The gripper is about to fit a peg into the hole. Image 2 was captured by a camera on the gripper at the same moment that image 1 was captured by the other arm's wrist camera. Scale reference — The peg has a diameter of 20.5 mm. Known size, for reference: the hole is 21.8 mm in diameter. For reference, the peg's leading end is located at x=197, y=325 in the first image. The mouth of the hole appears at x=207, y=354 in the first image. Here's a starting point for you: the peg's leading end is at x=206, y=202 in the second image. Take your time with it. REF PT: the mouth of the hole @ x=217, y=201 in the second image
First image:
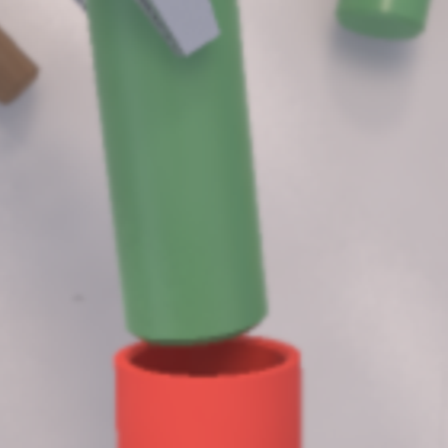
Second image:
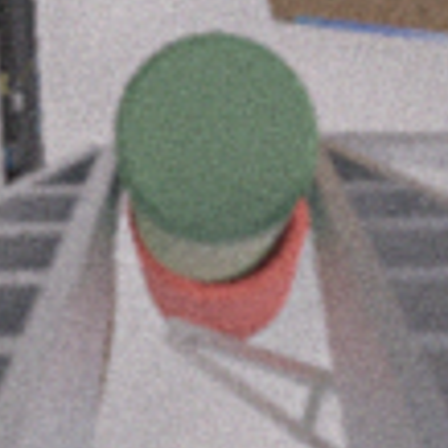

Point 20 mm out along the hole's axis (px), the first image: x=205, y=213
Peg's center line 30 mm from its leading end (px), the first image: x=174, y=114
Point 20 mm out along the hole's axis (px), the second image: x=217, y=169
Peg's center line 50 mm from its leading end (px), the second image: x=213, y=153
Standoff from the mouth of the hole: 0.39 cm
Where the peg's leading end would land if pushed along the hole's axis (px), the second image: x=206, y=207
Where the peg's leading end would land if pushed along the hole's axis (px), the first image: x=198, y=352
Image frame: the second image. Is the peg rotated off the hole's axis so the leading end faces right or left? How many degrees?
Left, 1°
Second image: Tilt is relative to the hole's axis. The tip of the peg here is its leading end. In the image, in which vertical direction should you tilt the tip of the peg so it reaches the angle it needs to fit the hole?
Down
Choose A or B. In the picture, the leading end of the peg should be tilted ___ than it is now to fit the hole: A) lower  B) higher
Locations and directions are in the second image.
A
